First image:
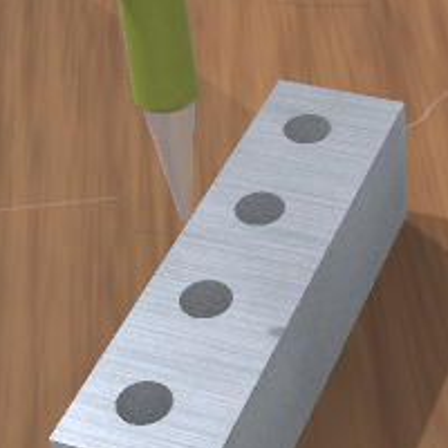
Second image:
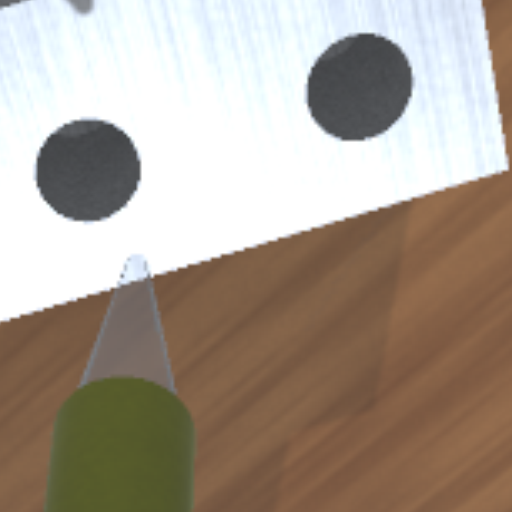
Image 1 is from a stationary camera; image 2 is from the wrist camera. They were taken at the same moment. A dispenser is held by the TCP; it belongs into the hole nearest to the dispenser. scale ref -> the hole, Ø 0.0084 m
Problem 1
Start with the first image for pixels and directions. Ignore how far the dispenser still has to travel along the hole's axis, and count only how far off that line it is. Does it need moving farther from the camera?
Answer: Yes.
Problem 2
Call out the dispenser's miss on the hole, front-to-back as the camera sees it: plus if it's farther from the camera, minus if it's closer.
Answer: -1.7 mm
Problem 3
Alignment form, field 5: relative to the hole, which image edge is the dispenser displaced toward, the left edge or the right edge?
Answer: Left edge
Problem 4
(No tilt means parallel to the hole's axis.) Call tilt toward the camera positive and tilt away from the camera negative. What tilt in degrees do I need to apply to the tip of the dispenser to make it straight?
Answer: -12°
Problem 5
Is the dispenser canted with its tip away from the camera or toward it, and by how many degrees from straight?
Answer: Tip toward the camera, 12°
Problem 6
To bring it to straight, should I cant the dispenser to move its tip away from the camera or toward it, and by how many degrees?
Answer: Tip away from the camera, 12°
